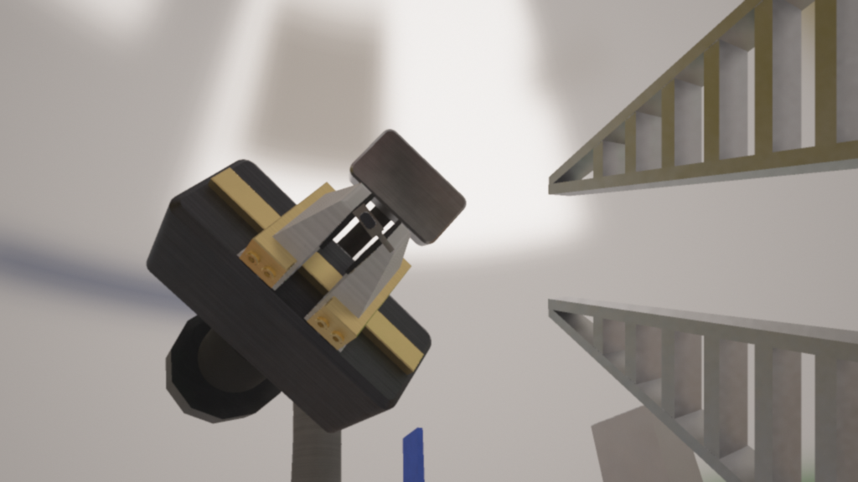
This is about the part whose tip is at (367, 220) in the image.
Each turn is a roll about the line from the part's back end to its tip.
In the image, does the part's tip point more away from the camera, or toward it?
toward

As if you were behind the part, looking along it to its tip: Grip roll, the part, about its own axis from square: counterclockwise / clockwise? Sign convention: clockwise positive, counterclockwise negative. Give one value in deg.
-7

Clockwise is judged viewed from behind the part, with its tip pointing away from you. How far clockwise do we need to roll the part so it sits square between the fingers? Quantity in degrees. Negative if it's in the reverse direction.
7
